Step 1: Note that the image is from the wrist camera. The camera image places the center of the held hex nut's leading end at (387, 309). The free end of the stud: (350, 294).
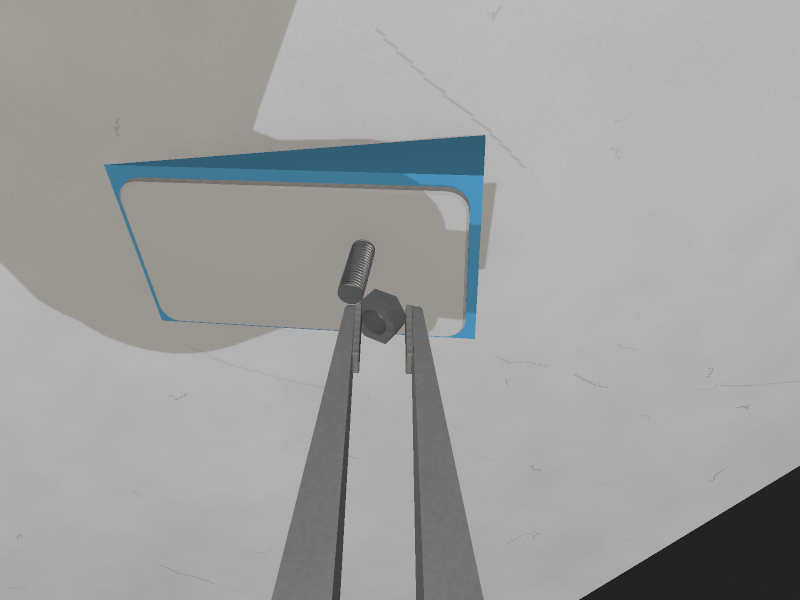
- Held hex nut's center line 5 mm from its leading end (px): (373, 322)
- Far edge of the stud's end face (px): (348, 304)
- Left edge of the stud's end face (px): (337, 291)
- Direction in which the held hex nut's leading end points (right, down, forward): [0.54, -0.50, 0.68]
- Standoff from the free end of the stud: 0.40 cm
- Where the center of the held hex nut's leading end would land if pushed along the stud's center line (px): (389, 298)
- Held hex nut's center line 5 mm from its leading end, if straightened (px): (383, 325)

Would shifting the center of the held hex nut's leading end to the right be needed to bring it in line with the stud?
No

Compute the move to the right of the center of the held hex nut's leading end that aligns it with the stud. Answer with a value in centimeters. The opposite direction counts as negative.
-0.87

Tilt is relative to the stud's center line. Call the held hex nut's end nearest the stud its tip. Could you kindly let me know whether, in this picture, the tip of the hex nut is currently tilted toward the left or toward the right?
The tip is tilted toward the right.
